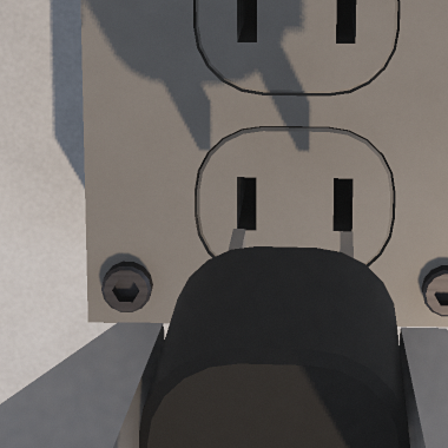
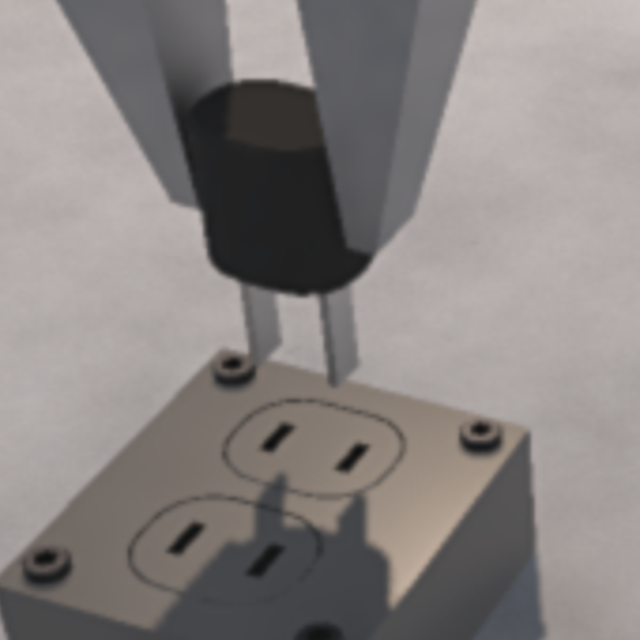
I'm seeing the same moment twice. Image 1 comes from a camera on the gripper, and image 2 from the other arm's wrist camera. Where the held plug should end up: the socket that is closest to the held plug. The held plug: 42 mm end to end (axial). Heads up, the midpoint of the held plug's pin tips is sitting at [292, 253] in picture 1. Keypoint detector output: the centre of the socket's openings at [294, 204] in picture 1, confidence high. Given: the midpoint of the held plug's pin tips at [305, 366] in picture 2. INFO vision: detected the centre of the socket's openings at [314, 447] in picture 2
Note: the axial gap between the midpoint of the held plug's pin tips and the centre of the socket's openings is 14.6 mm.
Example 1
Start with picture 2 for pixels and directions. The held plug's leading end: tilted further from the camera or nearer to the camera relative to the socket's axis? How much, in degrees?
0°
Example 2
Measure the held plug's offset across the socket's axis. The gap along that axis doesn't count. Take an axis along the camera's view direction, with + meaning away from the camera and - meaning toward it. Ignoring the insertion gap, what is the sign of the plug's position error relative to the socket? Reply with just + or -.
+
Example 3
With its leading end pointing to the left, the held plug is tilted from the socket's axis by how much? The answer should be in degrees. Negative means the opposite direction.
1
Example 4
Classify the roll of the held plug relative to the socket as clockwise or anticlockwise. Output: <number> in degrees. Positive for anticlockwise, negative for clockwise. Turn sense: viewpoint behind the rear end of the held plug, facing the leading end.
0
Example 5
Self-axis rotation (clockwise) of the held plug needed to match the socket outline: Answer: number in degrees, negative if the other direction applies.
0
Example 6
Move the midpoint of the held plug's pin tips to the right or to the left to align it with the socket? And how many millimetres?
left, 0.4 mm
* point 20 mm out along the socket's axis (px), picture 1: [290, 265]
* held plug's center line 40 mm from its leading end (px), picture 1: [274, 442]
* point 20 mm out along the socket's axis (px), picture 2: [298, 340]
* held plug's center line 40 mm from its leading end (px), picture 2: [275, 127]
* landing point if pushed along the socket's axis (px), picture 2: [317, 444]
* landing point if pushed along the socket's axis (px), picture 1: [295, 210]
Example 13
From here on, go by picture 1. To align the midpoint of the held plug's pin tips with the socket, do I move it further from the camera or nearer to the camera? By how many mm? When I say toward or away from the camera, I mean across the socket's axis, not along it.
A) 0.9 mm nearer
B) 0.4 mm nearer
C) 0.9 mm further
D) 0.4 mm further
A
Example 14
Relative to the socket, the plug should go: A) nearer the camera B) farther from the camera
A
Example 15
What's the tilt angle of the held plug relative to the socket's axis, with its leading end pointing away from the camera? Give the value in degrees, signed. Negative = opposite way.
-1
